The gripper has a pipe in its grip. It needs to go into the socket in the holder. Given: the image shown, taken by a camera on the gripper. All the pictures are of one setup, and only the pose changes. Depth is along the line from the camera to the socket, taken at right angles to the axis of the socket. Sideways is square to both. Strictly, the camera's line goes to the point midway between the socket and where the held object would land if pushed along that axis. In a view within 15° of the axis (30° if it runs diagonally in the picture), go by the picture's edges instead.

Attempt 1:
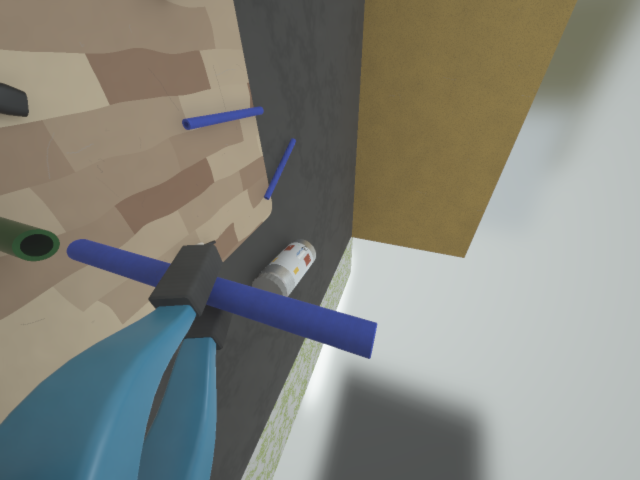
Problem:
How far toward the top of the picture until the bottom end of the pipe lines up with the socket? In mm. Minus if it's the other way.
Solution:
-3.6
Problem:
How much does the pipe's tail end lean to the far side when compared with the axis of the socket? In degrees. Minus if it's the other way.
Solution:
0
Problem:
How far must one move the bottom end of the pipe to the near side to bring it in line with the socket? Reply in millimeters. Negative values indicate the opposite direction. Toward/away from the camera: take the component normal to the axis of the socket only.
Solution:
0.4

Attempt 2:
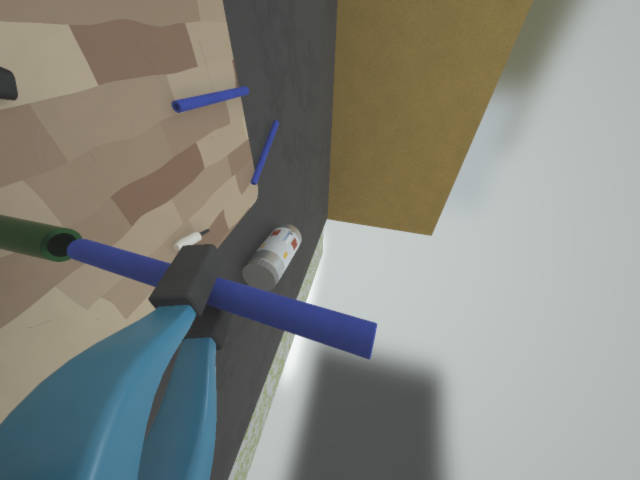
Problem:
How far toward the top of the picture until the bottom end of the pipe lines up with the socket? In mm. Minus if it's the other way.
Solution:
0.2
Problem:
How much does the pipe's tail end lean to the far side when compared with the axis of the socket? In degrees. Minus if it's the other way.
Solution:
-7
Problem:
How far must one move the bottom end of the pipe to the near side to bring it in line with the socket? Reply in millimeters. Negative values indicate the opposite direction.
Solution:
0.3

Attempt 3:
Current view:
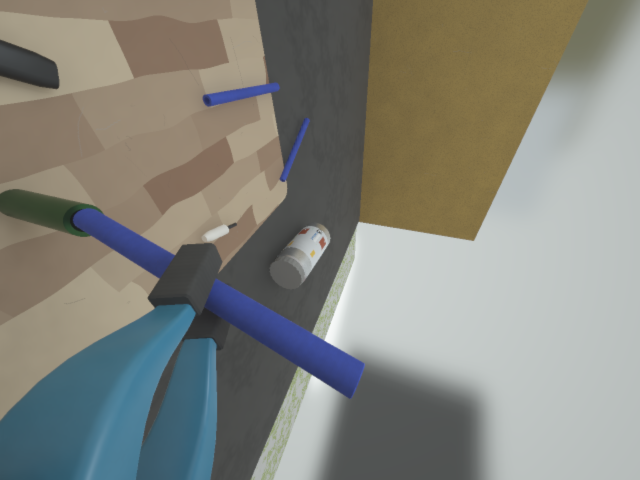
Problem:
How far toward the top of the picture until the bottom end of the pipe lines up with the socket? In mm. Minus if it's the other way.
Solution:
-0.9
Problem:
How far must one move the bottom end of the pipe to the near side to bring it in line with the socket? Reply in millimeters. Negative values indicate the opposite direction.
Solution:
-2.8

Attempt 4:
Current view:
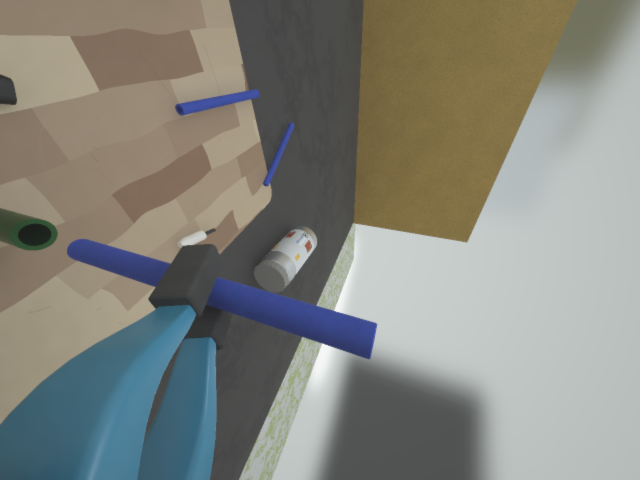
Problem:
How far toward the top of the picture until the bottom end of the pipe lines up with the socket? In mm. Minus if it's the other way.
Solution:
0.1
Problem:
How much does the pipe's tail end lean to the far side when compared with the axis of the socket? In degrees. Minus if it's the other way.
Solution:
0
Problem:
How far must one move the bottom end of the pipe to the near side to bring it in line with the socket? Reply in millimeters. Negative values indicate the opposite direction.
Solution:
1.6

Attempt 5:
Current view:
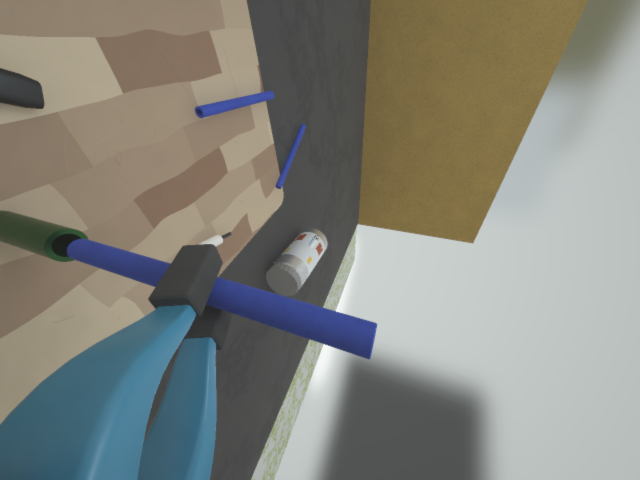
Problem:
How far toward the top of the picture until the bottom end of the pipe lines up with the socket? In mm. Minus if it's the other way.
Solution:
0.1
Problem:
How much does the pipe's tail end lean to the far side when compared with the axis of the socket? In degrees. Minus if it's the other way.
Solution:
0
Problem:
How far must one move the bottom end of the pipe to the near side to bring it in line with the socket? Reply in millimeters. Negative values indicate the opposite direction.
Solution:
0.0

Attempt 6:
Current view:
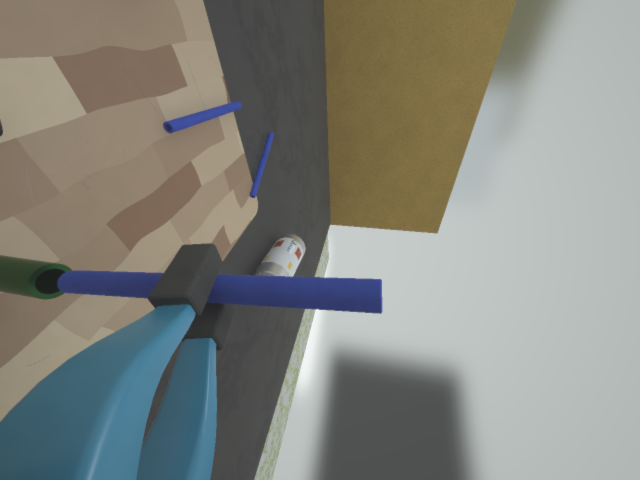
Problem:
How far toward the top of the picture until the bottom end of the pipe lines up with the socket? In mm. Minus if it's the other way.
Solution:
-1.1
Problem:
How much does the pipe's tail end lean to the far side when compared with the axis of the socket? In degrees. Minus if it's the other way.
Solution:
-6
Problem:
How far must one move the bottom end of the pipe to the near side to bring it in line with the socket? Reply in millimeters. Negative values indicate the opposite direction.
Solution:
1.1

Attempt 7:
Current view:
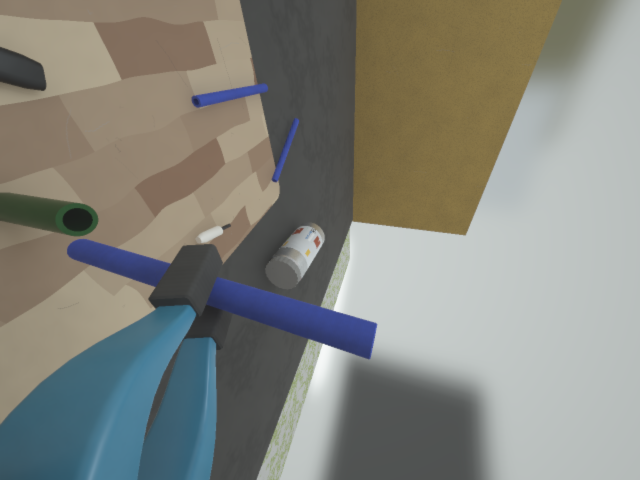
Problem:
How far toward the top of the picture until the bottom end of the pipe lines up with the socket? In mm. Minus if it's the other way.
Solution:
11.9
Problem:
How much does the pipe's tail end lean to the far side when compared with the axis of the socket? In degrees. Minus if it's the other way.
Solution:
-1

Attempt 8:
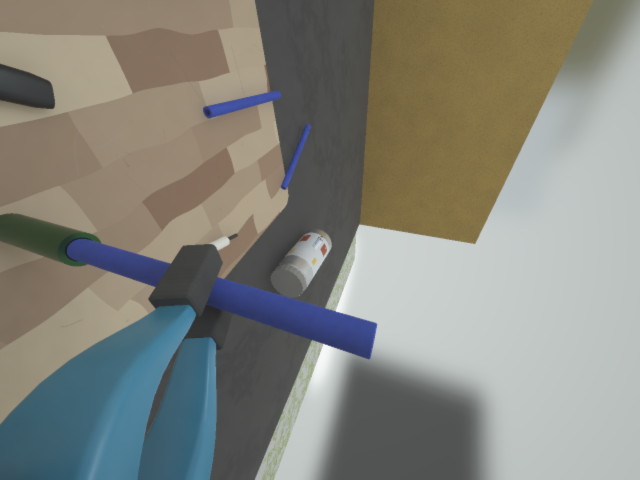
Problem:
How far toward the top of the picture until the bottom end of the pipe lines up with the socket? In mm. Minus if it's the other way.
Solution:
0.0
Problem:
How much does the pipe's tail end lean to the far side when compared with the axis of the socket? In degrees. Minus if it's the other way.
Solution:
0
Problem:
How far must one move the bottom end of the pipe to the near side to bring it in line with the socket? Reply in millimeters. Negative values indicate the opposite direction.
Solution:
0.0
